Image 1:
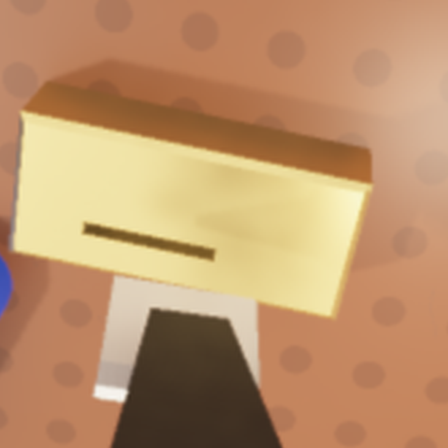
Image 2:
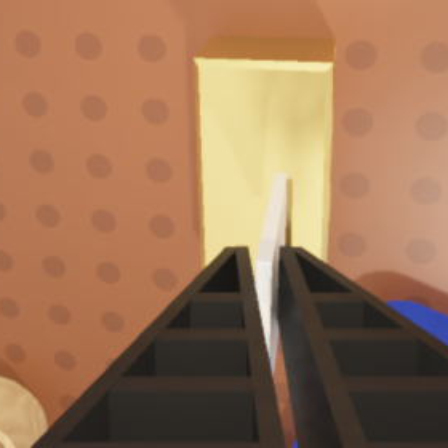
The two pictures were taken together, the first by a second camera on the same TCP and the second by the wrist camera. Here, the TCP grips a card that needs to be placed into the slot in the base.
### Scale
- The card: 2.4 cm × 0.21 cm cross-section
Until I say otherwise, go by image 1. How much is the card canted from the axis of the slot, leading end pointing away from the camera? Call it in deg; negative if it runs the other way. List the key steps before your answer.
If it were straight, the card would be seen about 29° from end-on
It's seen about 31° from end-on
Its rear end leans 31 - 29 = 2° further from the camera, so its leading end points nearer to the camera
Final answer: -2
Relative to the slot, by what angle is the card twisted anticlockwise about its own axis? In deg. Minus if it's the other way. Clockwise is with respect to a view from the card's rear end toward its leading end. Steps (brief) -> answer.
Across its leading end, its midline runs from [114, 280] to [254, 303]
Matched to the slot, that would run from [114, 281] to [254, 303]
So it's rolled about 1° clockwise
Final answer: -1
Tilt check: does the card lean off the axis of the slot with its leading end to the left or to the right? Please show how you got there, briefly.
Leading end at [184, 292]
10 mm back along its center line: [182, 323]
If it were straight, that would be at [176, 320]
The difference has a component of 6.9 px to the right
At about 6.22 px/mm, that's 6.9 / 6.22 = 1.1 mm
Its rear end leans asin(1.1 / 10) = 6° that way, so its leading end points to the left
Final answer: Left
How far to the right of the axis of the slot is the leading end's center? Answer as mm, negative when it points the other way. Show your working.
Leading end at [184, 292], slot at [148, 241]
Gap along the axis ≈ 15.7 mm
Pushed straight in, it lands at [196, 252]
Its miss has a component of 48.4 px to the right
Scale that way ≈ 5.53 px/mm
Offset = 48.4 / 5.53 = 8.8 mm
Final answer: +8.8
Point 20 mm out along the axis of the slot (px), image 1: [129, 292]
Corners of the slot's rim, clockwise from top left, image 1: [83, 221], [216, 249], [213, 261], [81, 234]
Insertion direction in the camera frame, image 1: [0.11, -0.52, 0.85]
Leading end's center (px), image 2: [279, 235]
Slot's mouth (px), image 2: [285, 230]
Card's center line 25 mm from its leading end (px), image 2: [266, 315]
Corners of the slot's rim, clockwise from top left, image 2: [279, 177], [292, 178], [291, 281], [279, 280]
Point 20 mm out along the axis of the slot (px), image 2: [275, 291]
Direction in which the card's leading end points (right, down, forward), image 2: [0.18, -0.19, 0.96]
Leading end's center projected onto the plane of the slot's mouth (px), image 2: [287, 193]
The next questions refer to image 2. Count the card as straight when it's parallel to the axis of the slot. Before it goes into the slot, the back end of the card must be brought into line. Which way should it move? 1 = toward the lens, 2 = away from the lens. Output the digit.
2
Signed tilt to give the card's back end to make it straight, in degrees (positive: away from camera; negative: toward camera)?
+6°
